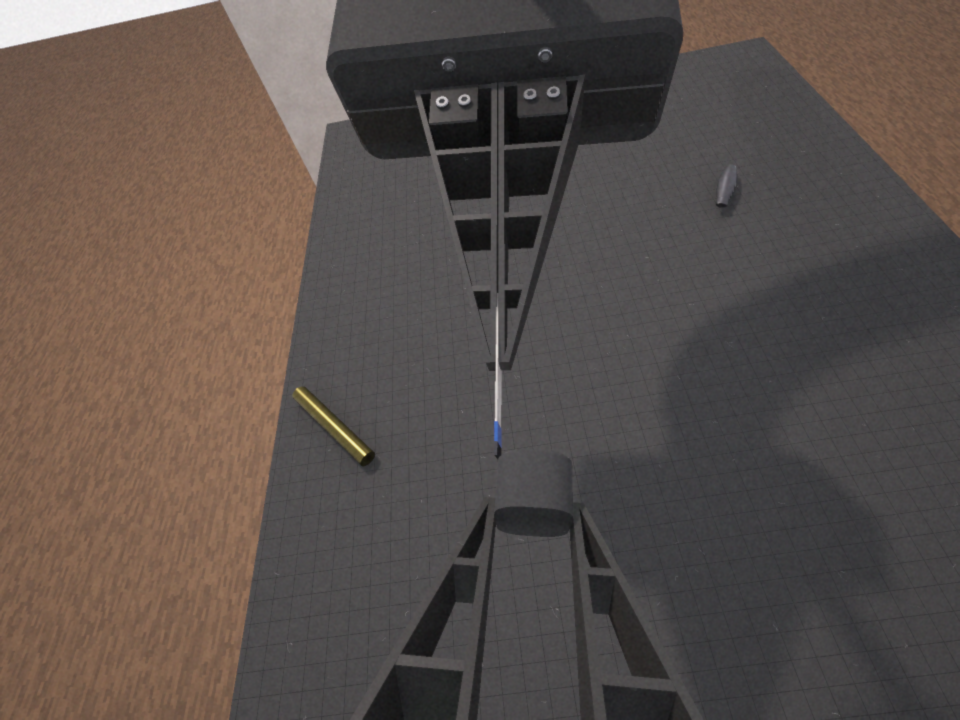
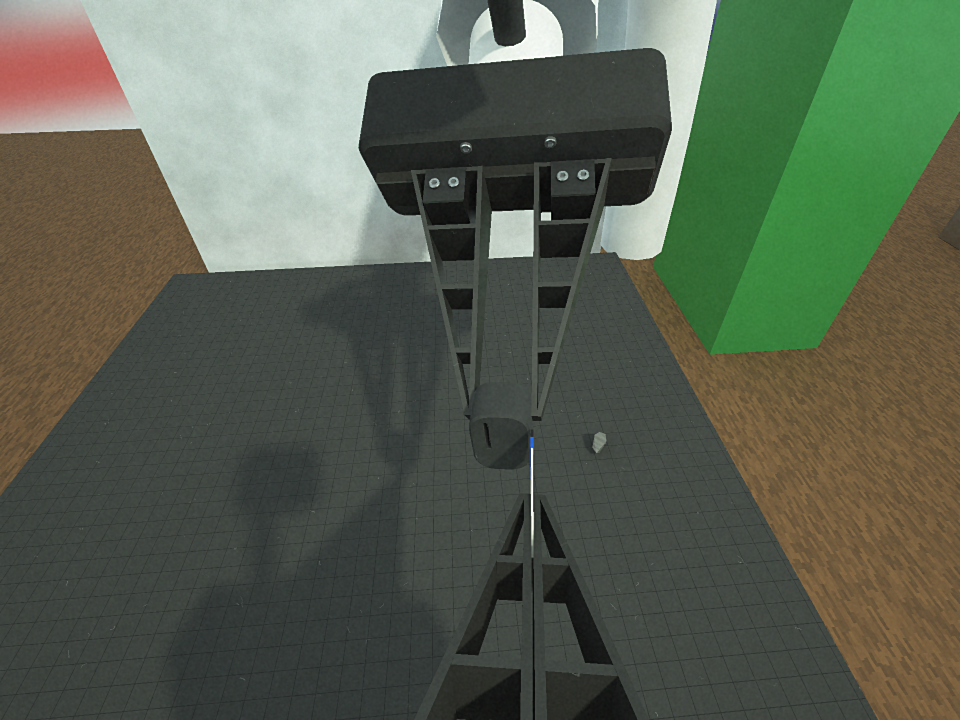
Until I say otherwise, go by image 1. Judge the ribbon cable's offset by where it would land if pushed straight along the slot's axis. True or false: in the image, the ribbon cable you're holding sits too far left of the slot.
True

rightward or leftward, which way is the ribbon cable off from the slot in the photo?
leftward

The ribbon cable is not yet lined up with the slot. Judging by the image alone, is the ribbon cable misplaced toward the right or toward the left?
Toward the left

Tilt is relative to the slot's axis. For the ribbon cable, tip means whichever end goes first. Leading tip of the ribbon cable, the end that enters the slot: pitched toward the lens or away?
Away

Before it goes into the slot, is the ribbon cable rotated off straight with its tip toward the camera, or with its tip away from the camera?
It's rotated with its tip away from the camera.

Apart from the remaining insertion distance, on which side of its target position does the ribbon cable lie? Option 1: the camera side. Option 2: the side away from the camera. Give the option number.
2

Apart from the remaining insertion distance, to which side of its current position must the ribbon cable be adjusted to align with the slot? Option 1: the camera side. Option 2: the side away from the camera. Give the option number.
1

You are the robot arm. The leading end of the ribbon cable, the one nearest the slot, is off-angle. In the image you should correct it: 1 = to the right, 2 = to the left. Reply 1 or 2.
2
